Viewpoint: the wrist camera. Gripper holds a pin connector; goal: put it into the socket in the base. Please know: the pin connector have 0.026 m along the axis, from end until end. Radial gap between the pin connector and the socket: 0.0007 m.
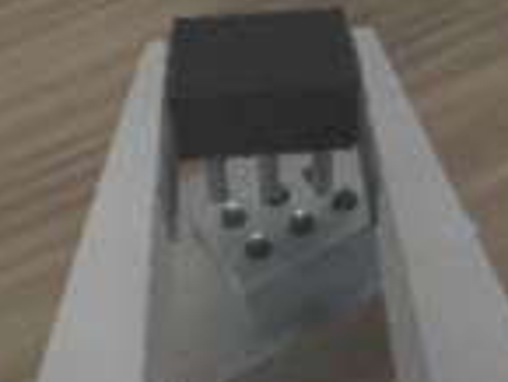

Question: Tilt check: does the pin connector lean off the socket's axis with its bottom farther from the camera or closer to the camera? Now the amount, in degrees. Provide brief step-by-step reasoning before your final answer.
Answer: Bottom at (269,173)
20 mm back along its center line: (262,79)
If it were straight, that would be at (247,77)
The difference has a component of 3.9 px closer to the camera
At about 4.49 px/mm, that's 3.9 / 4.49 = 0.9 mm
Its top leans asin(0.9 / 20) = 3° that way, so its bottom points farther from the camera
Answer: Farther, 3 deg
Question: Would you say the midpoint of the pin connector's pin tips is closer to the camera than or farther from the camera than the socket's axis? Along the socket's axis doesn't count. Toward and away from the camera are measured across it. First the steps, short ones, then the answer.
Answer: Bottom at (269,173), socket at (288,208)
Gap along the axis ≈ 7.3 mm
Pushed straight in, it lands at (276,204)
Its miss has a component of 6.7 px farther from the camera
Scale that way ≈ 4.55 px/mm
Offset = 6.7 / 4.55 = 1.5 mm
Answer: Farther
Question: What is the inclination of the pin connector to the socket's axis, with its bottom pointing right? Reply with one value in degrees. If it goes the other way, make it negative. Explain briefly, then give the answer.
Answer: Bottom at (269,173)
20 mm back along its center line: (262,79)
If it were straight, that would be at (247,77)
The difference has a component of 14.0 px right
At about 7.01 px/mm, that's 14.0 / 7.01 = 2.0 mm
Its top leans asin(2.0 / 20) = 6° that way, so its bottom points left
Answer: -6
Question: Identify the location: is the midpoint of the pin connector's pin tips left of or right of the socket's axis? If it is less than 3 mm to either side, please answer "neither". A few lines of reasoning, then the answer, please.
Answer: Bottom at (269,173), socket at (288,208)
Gap along the axis ≈ 7.3 mm
Pushed straight in, it lands at (276,204)
Its miss has a component of 11.2 px left
Scale that way ≈ 6.17 px/mm
Offset = 11.2 / 6.17 = 1.8 mm
Answer: neither
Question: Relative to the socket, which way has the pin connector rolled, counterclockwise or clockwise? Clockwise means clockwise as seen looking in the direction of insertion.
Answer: Clockwise
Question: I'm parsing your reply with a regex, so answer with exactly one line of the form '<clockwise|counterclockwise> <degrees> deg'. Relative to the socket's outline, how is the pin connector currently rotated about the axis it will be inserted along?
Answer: clockwise 27 deg
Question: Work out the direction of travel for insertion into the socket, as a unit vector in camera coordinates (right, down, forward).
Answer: [0.11, 0.80, 0.60]
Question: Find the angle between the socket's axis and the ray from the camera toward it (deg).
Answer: 42 deg
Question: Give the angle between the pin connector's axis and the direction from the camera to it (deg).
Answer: 42 deg
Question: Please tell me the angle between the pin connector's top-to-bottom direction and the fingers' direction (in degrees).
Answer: 90 deg
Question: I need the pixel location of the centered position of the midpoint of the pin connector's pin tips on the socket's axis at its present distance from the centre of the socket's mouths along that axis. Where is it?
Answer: (281,177)
